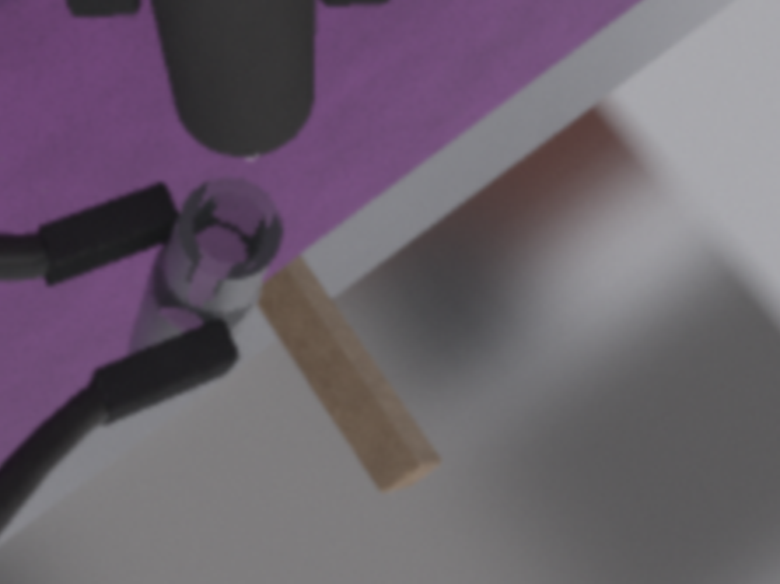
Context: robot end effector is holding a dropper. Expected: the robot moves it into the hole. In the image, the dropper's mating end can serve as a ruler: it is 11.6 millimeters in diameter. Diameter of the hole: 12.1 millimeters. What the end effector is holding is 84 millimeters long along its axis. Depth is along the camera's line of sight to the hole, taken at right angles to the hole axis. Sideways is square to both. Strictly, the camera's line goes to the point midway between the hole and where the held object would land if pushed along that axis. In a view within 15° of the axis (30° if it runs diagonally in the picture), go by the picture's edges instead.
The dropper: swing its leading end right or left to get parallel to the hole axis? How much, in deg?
10.8° left
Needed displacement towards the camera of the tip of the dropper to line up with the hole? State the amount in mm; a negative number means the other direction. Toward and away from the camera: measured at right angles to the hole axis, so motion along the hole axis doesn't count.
8
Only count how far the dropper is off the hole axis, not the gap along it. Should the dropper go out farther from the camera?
No
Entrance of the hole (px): (230, 227)
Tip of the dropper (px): (250, 152)
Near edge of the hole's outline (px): (215, 260)
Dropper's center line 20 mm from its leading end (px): (245, 99)
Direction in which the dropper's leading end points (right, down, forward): [0.04, 0.45, 0.89]
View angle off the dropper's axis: 22.1°
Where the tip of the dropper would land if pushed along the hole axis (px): (237, 182)
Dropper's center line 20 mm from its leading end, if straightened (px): (271, 105)
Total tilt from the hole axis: 11.1°
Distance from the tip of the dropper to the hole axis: 8 mm
